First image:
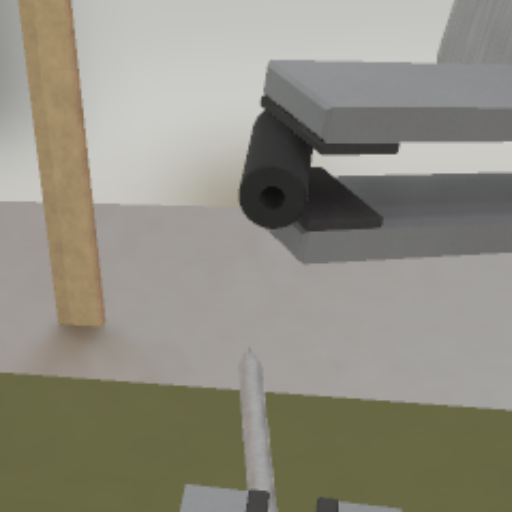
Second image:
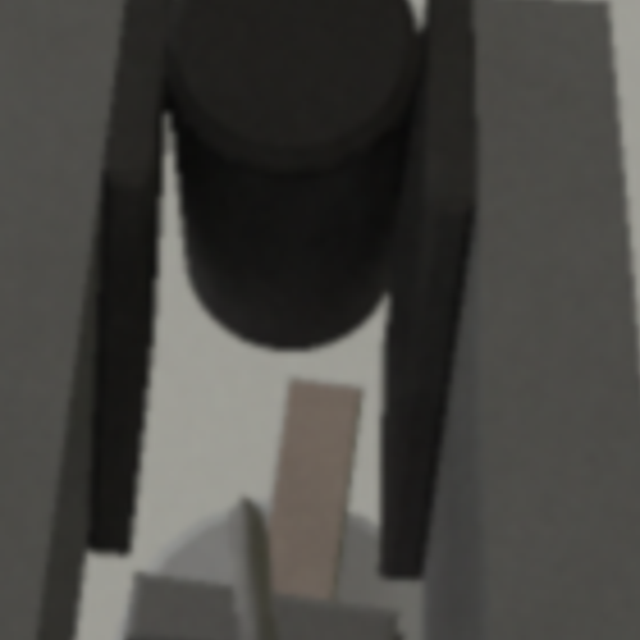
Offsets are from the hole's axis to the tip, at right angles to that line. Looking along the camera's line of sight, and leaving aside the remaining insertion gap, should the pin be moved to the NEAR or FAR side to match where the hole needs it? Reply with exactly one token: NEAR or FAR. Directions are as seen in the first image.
FAR

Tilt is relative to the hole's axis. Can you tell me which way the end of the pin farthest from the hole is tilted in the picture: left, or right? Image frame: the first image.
Right

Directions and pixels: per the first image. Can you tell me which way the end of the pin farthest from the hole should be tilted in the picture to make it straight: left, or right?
Left

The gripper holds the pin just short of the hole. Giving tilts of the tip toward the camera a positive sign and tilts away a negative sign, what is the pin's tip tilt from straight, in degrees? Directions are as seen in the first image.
+2°

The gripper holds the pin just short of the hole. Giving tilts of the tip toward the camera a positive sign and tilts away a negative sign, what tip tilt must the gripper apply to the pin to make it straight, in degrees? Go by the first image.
-2°
